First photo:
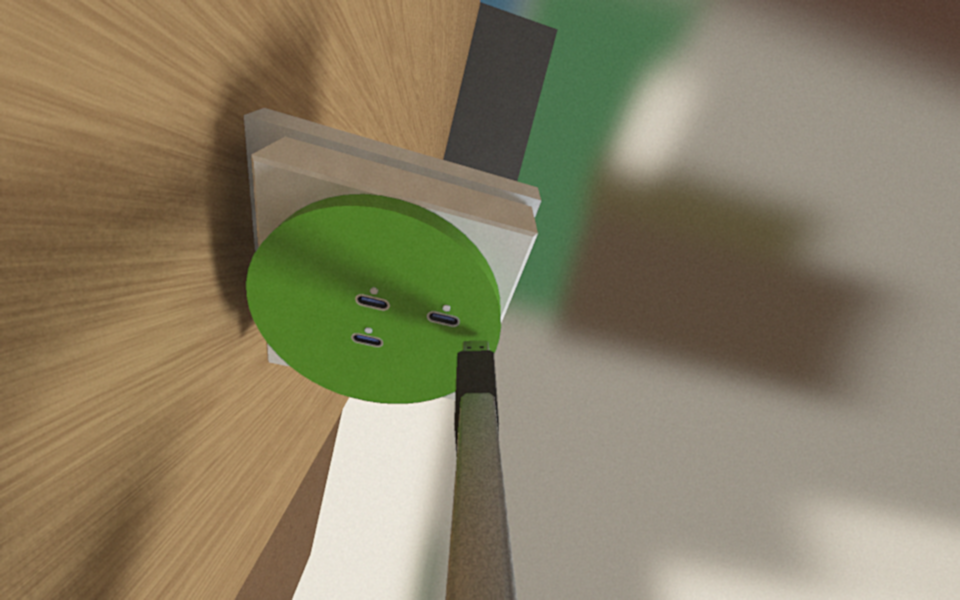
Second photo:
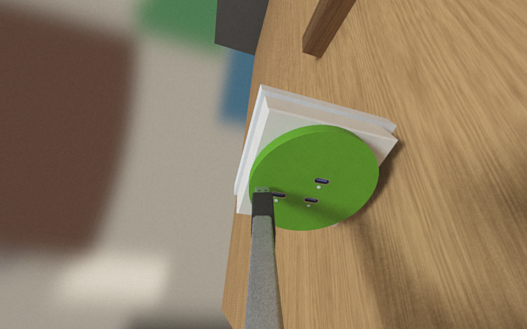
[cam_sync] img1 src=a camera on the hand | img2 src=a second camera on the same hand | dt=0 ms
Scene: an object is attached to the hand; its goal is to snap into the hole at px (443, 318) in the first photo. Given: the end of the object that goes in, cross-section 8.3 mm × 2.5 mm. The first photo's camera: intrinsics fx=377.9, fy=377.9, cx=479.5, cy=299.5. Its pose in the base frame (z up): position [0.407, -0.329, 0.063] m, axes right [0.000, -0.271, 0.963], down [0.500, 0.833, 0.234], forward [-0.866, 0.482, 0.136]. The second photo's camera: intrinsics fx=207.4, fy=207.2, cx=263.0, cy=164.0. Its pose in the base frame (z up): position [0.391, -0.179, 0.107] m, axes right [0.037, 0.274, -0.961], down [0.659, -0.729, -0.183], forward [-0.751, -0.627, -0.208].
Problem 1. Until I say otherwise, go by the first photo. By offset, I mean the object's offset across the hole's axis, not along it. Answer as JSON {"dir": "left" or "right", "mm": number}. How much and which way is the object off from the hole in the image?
{"dir": "right", "mm": 10.5}
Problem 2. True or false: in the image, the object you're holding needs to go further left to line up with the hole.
True
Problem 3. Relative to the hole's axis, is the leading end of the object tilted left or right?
Left
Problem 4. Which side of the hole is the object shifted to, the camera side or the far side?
The far side, 6.6 mm.
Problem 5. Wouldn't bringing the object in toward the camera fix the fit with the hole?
Yes
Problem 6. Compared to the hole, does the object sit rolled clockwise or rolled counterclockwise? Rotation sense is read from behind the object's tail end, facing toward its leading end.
Counterclockwise
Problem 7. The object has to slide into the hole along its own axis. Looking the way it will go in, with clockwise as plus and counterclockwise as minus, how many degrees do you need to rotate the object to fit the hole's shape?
+16°
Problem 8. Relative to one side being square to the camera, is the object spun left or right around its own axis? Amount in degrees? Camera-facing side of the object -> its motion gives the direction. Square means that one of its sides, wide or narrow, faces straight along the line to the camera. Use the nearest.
0°
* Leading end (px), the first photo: (475, 343)
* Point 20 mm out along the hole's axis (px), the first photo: (435, 367)
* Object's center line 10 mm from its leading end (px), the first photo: (475, 366)
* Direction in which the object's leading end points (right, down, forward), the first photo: [-0.02, -0.58, 0.81]
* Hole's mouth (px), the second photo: (278, 195)
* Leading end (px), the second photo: (262, 188)
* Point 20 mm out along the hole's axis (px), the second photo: (283, 222)
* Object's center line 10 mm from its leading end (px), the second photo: (262, 201)
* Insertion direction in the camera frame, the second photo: [-0.07, -0.58, 0.82]
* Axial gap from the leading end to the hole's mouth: 1.9 mm
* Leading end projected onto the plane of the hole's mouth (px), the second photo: (262, 185)
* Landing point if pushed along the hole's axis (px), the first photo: (475, 338)
